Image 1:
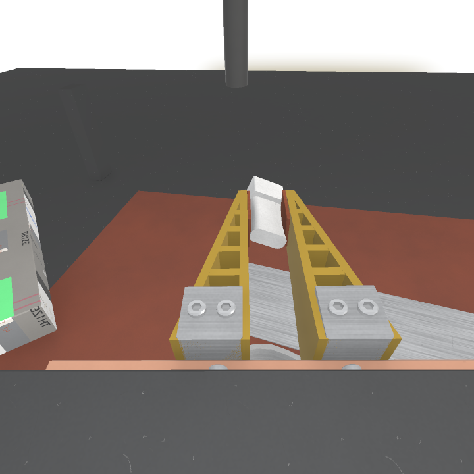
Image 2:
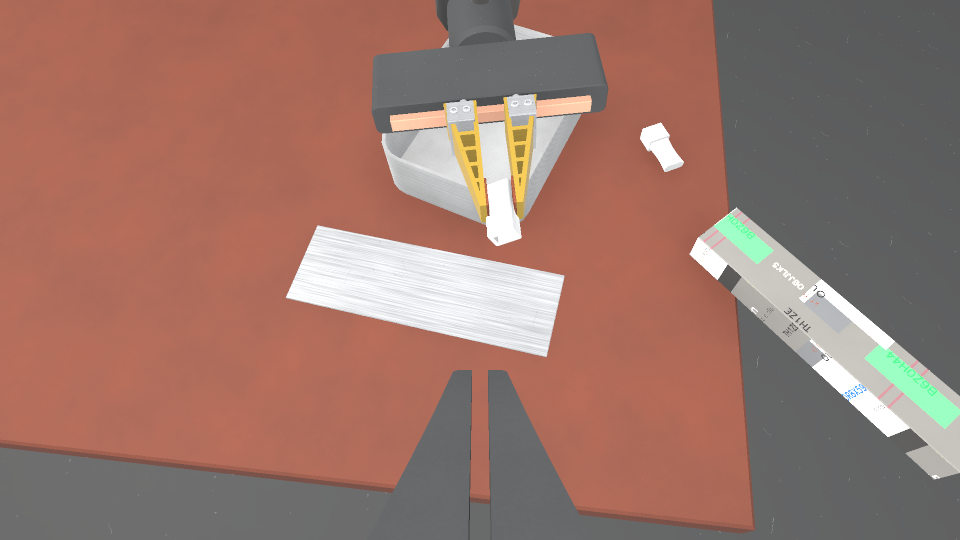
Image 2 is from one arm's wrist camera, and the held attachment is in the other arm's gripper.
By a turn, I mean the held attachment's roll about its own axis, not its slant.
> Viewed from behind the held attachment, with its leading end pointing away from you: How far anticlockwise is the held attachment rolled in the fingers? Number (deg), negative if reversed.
-23.5

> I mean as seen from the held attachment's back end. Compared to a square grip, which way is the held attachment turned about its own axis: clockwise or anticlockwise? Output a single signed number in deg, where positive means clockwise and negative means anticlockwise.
+23.5

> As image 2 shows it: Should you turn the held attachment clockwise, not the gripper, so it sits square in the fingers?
yes

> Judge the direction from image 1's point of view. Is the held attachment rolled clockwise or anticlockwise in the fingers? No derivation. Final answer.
clockwise
